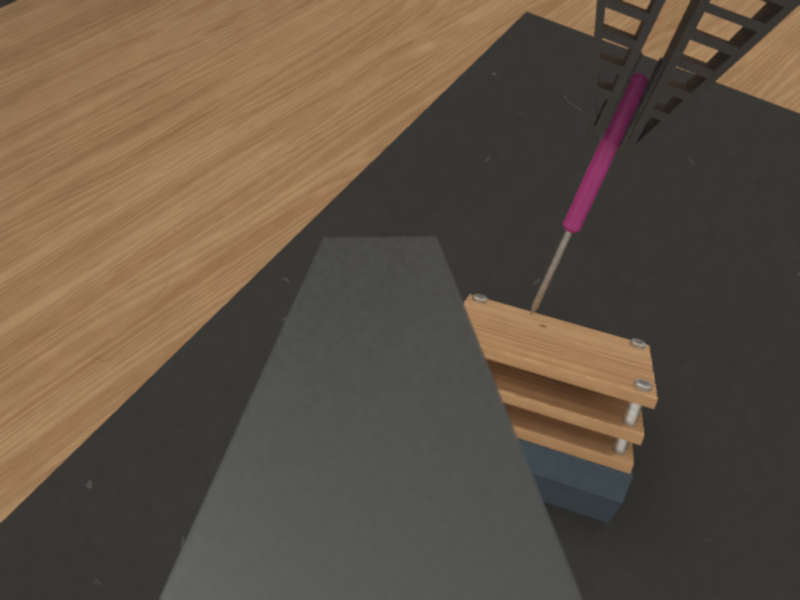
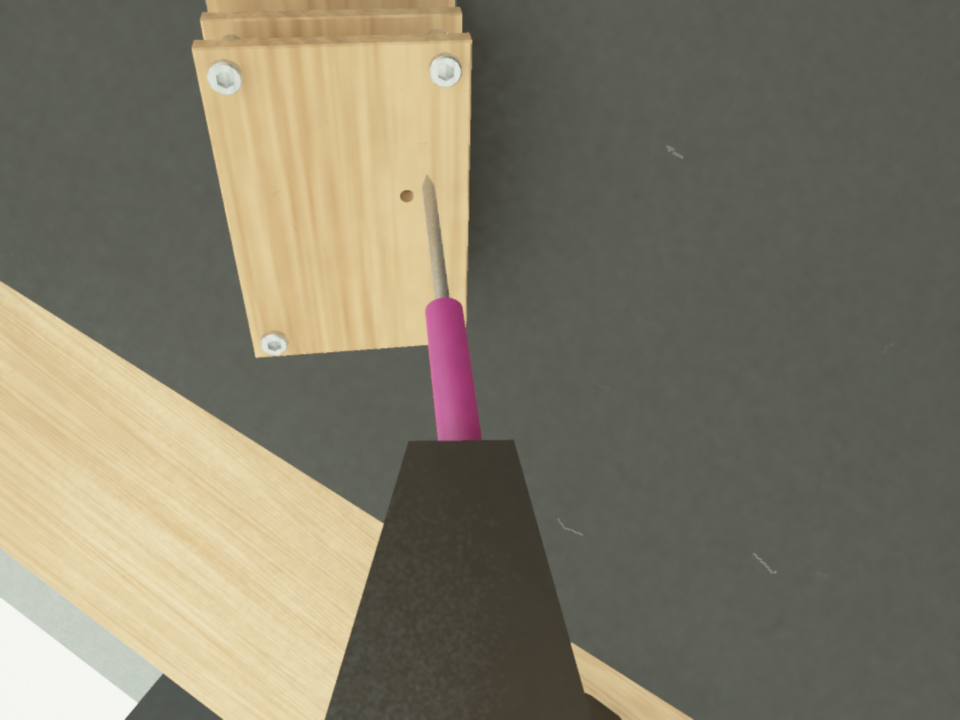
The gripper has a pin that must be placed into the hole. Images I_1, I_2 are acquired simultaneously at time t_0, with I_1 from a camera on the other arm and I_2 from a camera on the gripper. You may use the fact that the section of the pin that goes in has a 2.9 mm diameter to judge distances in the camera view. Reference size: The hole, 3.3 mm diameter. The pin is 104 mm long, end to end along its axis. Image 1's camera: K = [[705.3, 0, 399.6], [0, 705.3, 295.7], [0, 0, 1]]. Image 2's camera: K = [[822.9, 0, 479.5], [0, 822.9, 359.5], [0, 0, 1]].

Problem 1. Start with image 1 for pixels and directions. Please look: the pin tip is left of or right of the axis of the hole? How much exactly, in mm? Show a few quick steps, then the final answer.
Tip at [530, 315], hole at [542, 325]
Gap along the axis ≈ 1.7 mm
Pushed straight in, it lands at [529, 318]
Its miss has a component of 14.3 px left
Scale that way ≈ 2.4 px/mm
Offset = 14.3 / 2.4 = 6.0 mm
Final answer: 6.0 mm left

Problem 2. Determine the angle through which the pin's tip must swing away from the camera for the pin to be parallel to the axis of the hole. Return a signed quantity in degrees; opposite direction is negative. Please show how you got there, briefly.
If it were straight, the pin would be seen about 71° from end-on
It's seen about 70° from end-on
Its tail end leans 71 - 70 = 1° towards the camera, so its tip points away from the camera
Final answer: -1

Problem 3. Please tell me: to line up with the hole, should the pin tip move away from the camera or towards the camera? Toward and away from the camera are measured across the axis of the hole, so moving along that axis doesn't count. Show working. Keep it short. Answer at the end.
Image 1: tip at [530, 315], hole at [542, 325]
Image 2: tip at [426, 175], hole at [407, 196]
Let g be the gap along the axis, d the offset away from image 1's camera, and s the offset to the right in image 1
s ≈ -6.0 mm
In image 1 it looks 3.0 mm out along the axis: 0.94 g + 0.33 d = 3.0
In image 2 it looks 5.0 mm across the axis (right is positive): 1.0 d - 0.1 s = 5.0
Solving: g = 1.6 mm, d = 4.4 mm
Final answer: towards

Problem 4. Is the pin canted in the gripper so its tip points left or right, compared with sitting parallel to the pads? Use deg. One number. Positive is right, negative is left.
1

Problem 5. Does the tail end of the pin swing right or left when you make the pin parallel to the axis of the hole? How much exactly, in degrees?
8° left

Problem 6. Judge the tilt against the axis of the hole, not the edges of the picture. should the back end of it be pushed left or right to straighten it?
left

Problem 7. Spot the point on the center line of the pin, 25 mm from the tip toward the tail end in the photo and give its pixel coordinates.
[554, 263]

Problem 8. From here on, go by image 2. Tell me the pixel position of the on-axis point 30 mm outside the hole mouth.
[418, 273]

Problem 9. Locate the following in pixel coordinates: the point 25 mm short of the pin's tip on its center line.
[436, 251]

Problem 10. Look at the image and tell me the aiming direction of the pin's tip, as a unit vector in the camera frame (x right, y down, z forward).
[-0.12, -0.76, 0.64]

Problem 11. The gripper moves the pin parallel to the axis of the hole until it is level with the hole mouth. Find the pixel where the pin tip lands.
[426, 171]
